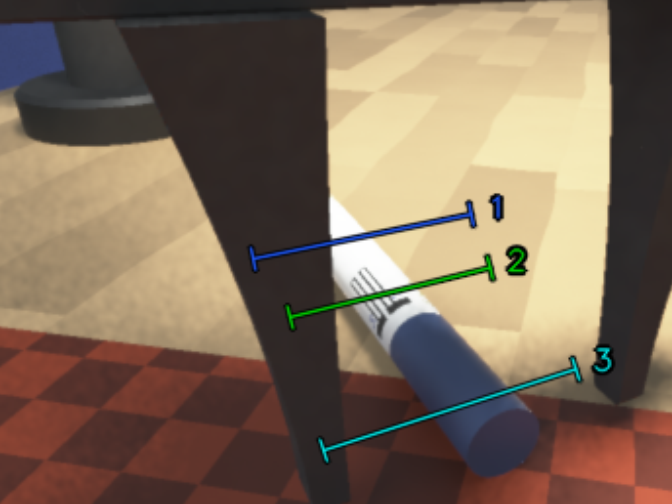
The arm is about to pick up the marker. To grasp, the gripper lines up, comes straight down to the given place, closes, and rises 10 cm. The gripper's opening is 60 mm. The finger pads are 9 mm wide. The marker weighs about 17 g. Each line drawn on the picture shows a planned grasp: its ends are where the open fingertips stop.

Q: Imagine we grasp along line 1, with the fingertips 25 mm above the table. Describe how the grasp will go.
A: The fingers miss it, and close on air.
